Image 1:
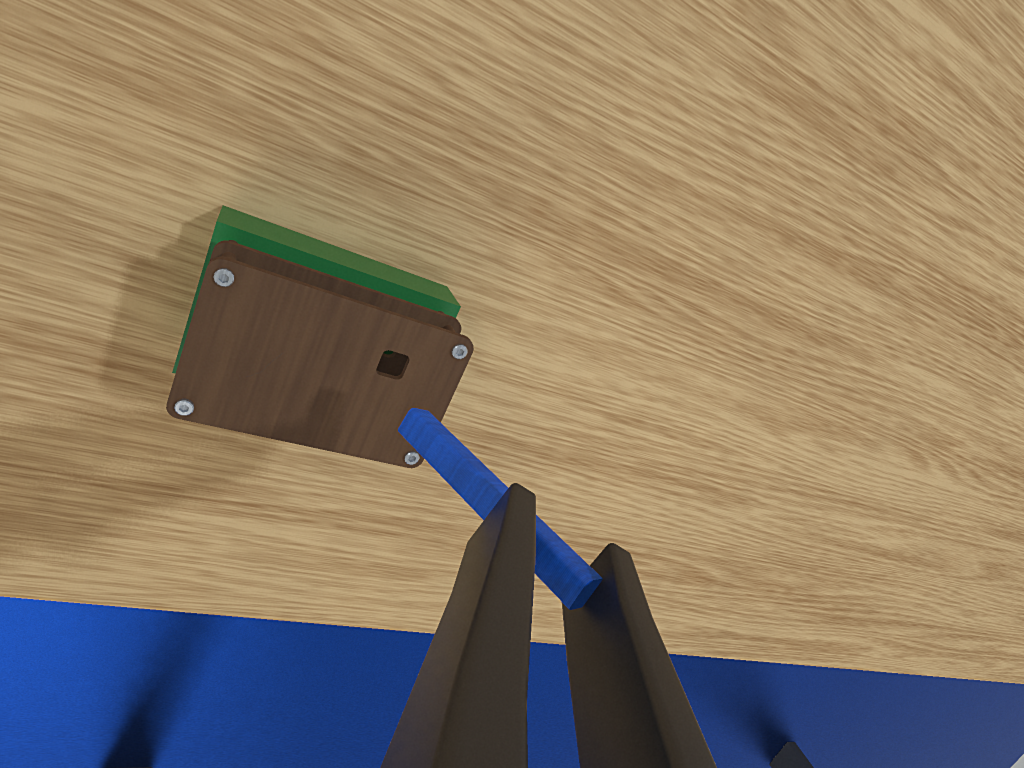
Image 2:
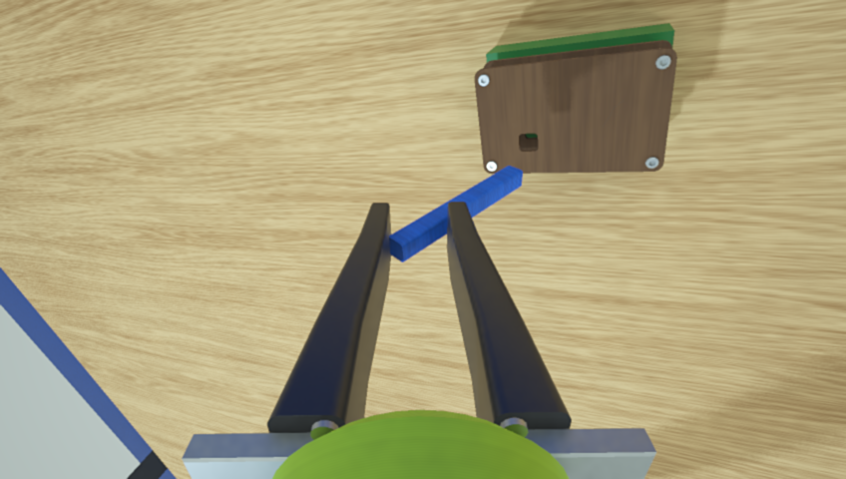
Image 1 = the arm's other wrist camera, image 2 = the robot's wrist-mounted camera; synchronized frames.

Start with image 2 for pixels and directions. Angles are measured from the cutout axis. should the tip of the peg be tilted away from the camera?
yes

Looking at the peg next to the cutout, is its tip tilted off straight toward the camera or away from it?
Its tip is tilted off toward the camera.

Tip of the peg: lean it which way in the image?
Left

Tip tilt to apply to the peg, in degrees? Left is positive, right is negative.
+23°

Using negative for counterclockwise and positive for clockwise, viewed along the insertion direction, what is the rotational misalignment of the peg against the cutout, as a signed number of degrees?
+9°

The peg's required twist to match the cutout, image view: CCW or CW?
CCW
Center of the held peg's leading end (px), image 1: (413, 421)
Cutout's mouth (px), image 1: (392, 365)
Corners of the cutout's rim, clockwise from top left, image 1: (384, 348), (411, 356), (401, 381), (374, 373)
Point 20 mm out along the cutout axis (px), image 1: (401, 389)
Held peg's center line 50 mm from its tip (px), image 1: (517, 525)
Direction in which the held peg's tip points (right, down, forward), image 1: [-0.64, -0.52, 0.56]
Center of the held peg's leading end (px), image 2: (514, 176)
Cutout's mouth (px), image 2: (528, 142)
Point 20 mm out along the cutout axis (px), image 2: (522, 156)
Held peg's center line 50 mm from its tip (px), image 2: (442, 220)
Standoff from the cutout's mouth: 43.3 mm
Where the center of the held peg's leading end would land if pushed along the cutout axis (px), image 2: (528, 143)
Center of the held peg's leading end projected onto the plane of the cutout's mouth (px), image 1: (393, 363)
